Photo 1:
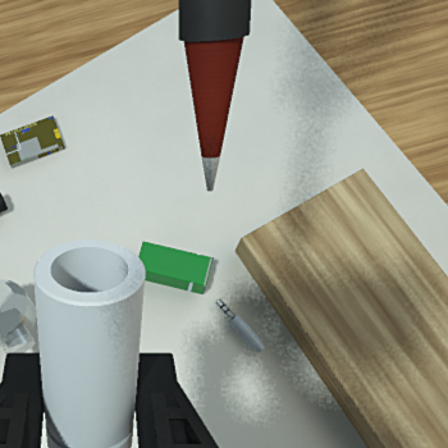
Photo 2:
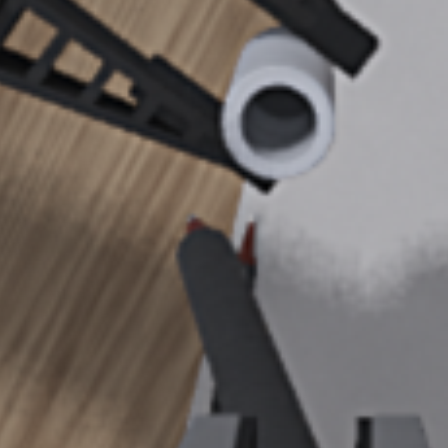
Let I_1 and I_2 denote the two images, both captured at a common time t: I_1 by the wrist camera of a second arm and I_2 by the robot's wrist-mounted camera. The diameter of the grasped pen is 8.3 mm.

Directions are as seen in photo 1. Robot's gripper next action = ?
Swing the grasped pen's back end 5.9 degrees right and 8.8 degrees closer to the camera, pivoting on its leading end. Move the grasped pen 16.8 mm left and 1.8 mm farther from the camera. Then slide it straight in.
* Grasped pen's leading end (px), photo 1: (210, 190)
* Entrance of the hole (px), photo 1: (89, 268)
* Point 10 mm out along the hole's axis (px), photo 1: (89, 213)
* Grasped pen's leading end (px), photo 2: (191, 216)
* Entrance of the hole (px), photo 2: (279, 123)
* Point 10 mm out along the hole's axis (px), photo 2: (277, 137)
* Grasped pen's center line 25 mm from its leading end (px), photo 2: (210, 268)
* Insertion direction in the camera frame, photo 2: [-0.05, -0.40, 0.92]
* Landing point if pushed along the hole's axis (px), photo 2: (199, 191)
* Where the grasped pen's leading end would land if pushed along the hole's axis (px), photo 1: (196, 282)
